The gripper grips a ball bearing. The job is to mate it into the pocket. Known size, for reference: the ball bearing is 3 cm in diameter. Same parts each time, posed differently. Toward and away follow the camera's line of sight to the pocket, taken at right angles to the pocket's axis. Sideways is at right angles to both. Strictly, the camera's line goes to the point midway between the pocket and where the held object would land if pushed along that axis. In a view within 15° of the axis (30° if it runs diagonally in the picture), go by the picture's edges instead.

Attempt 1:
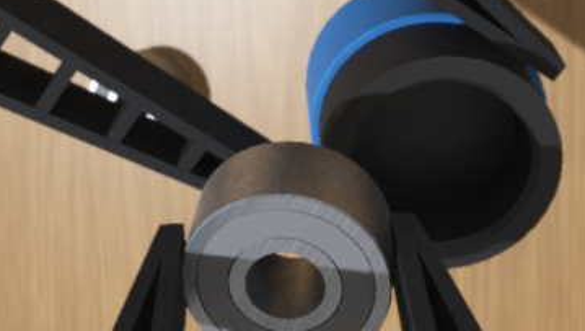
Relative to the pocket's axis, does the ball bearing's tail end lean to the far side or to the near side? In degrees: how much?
1° to the far side

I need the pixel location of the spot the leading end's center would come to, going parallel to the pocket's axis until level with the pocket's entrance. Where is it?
(289, 168)

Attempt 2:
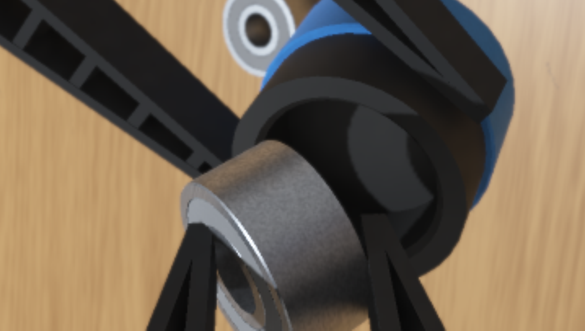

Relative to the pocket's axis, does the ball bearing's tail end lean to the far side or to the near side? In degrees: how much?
22° to the far side

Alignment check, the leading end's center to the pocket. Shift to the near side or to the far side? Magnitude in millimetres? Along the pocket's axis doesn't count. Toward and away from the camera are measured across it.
2.4 mm to the far side

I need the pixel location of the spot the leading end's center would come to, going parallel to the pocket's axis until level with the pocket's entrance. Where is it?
(343, 170)
